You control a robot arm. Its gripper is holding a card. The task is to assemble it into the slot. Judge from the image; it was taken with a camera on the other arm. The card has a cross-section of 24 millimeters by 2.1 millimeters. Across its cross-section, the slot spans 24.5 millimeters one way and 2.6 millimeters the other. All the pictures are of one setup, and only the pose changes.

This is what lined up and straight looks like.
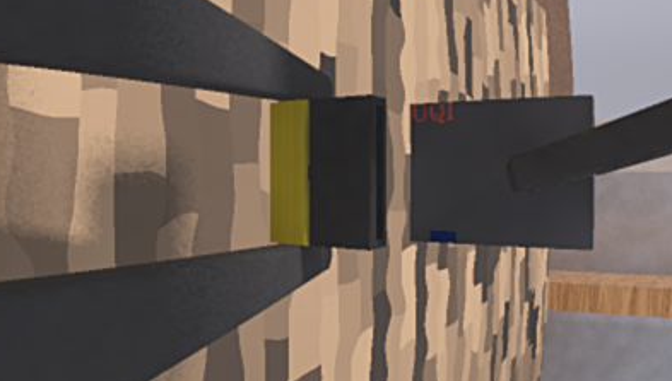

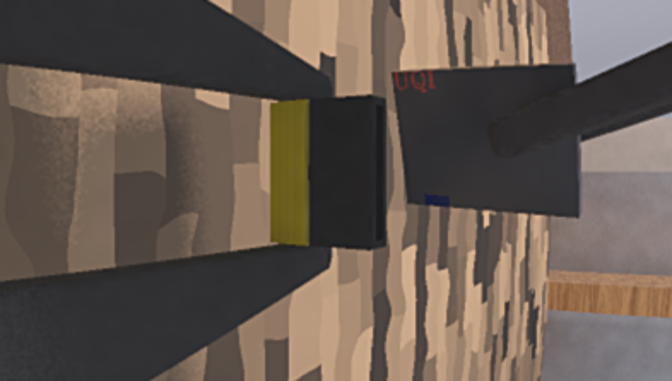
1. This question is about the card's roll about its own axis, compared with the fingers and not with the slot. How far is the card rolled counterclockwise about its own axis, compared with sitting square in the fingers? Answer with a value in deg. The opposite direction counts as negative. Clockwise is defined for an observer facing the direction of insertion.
+17
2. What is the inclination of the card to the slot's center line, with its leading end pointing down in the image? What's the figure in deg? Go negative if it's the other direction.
-3
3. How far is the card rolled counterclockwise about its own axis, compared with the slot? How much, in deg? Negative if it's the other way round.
+17
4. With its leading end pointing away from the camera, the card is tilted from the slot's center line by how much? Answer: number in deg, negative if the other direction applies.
+5
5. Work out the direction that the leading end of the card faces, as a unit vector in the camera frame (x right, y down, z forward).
[-0.78, -0.05, 0.63]

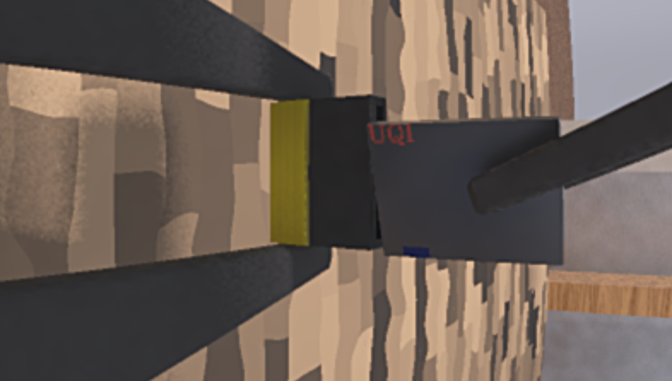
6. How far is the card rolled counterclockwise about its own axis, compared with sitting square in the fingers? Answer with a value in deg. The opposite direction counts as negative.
+19
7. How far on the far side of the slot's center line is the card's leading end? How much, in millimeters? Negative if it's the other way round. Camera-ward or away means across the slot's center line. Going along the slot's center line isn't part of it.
-4
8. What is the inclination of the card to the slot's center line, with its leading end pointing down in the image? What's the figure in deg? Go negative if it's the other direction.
0
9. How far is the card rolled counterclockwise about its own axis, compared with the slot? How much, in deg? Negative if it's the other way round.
+19
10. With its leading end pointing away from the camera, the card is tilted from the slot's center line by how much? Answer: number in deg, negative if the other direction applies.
-4
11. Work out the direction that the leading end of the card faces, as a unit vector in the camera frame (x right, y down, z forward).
[-0.86, 0.00, 0.51]

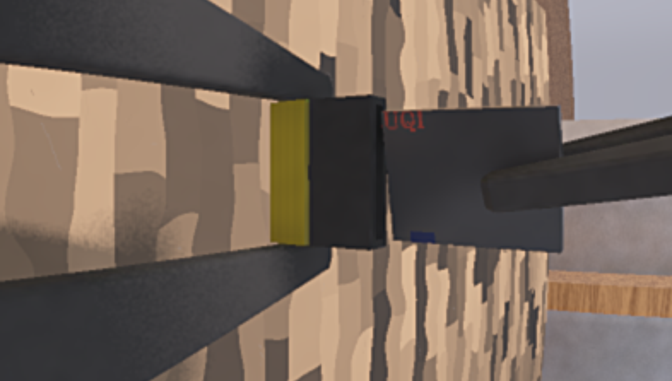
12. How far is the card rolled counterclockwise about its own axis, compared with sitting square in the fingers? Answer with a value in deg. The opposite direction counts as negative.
-1
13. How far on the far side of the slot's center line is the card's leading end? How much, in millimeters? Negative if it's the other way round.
+2
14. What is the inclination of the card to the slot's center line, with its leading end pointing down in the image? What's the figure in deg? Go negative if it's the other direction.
-1
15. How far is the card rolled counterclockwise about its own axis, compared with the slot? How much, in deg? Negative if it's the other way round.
+12
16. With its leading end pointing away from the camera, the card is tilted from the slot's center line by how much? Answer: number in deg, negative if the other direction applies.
+1
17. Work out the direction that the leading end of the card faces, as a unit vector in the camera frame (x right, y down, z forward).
[-0.81, -0.02, 0.58]

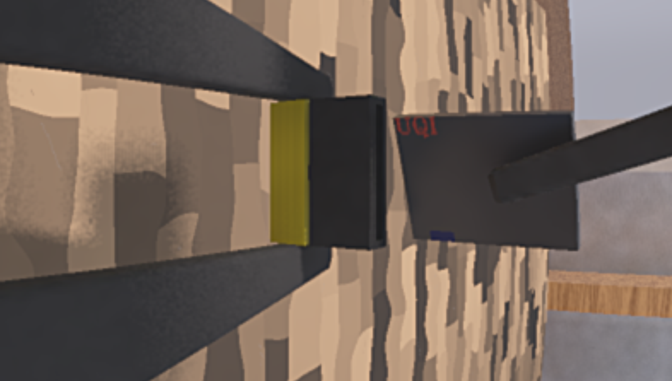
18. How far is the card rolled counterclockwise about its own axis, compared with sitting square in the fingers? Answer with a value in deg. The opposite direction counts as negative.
+20
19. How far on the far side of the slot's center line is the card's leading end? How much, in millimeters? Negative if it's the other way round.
+4
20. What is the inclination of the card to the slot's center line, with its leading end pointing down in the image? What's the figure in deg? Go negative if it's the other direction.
-1
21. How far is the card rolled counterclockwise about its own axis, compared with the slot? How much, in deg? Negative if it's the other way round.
+22
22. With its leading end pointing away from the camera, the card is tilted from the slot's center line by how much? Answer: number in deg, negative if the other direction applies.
+1
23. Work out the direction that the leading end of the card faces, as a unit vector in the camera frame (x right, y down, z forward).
[-0.81, -0.02, 0.59]

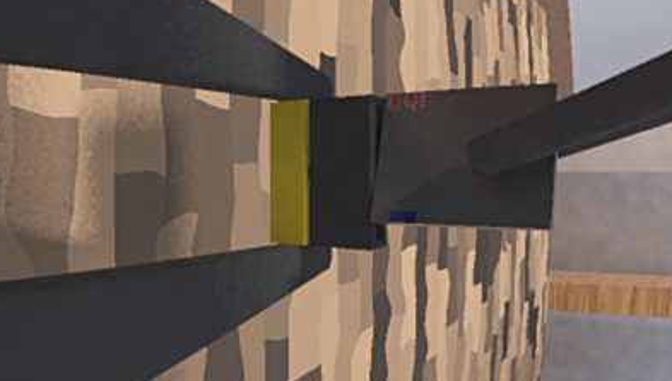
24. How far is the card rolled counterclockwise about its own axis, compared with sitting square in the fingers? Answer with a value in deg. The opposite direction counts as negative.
-15
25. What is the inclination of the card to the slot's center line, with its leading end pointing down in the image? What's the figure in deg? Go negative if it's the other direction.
0
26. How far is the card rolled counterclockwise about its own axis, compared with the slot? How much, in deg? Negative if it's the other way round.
-15
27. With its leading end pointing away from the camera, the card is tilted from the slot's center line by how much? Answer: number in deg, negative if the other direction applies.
0
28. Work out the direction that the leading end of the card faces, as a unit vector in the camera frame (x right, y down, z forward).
[-0.82, 0.00, 0.57]

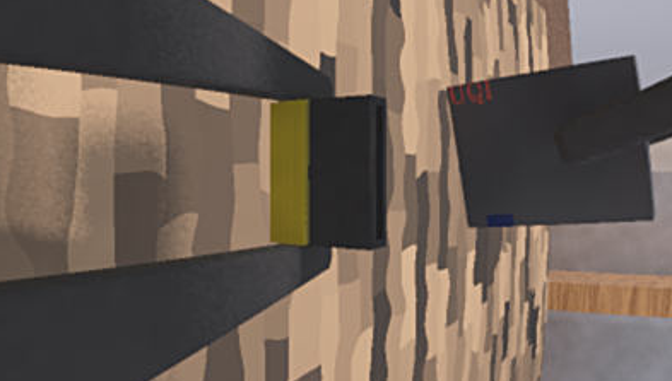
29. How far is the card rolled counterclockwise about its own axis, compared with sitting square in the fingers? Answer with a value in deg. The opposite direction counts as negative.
+9
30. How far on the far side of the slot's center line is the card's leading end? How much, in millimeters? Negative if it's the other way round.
0
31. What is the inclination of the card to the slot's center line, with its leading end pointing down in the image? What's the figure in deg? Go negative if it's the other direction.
+5
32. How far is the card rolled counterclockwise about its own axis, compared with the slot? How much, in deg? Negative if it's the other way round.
+10
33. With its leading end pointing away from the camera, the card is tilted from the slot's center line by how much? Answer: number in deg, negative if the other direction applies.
+8
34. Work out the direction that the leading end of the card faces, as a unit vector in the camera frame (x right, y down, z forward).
[-0.73, 0.08, 0.68]
